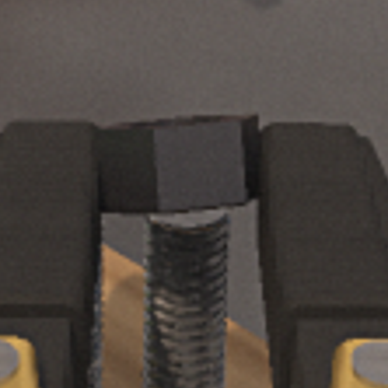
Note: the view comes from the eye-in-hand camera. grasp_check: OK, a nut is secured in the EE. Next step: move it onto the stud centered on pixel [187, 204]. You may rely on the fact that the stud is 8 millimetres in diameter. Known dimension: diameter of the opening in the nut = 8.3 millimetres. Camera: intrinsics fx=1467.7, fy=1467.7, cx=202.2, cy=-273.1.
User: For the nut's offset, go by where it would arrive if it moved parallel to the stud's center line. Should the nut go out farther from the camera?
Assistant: Yes
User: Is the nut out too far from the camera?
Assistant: No
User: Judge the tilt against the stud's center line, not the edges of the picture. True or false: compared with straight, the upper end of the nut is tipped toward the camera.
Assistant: False
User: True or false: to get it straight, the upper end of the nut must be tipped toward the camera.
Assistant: True
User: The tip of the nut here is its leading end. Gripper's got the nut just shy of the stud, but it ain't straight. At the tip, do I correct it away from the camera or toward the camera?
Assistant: Away
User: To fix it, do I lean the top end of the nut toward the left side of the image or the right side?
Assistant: Right side
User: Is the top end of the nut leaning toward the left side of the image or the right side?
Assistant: Left side
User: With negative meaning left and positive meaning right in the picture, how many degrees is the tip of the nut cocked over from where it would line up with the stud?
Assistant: 5.8°
